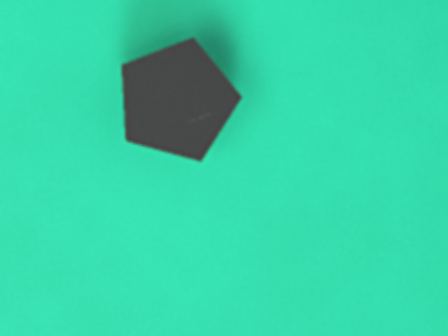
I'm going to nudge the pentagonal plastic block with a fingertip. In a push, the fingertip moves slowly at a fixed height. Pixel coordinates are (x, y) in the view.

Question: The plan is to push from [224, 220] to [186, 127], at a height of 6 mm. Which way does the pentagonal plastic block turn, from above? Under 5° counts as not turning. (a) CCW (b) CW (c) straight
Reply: c
